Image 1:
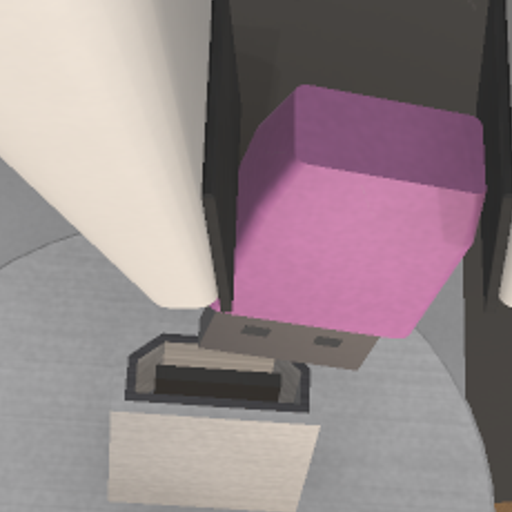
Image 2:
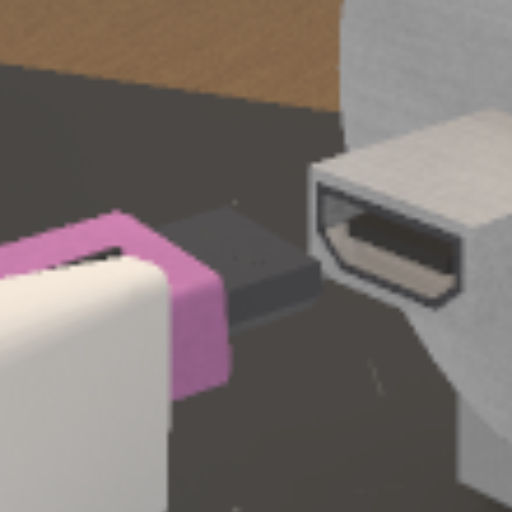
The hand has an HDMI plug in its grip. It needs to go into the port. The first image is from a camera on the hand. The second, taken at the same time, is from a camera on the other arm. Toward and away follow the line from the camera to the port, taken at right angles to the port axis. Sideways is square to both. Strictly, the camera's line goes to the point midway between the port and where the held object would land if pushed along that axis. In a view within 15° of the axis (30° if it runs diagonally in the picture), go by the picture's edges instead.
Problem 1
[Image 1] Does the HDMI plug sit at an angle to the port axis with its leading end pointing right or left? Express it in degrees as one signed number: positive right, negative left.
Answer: -10

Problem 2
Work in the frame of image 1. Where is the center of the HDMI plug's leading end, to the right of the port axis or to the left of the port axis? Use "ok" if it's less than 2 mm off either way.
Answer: Right

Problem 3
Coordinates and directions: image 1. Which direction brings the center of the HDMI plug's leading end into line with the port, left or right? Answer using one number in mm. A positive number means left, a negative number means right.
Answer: 4.5

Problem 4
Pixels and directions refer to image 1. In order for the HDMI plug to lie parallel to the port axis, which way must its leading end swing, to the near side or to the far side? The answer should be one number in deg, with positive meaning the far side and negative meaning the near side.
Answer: 6
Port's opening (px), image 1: (219, 371)
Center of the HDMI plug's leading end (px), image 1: (278, 337)
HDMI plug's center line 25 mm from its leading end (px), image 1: (370, 175)
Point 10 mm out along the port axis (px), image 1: (227, 321)
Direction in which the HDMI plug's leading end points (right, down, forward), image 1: [-0.31, 0.58, 0.75]
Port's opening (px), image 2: (387, 249)
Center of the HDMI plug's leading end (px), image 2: (277, 258)
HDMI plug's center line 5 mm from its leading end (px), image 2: (221, 276)
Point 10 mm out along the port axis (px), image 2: (293, 283)
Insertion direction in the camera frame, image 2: [0.76, -0.09, 0.64]
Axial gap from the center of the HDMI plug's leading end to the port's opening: 7.6 mm
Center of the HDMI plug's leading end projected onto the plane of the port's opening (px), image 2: (348, 234)
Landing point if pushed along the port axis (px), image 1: (270, 374)
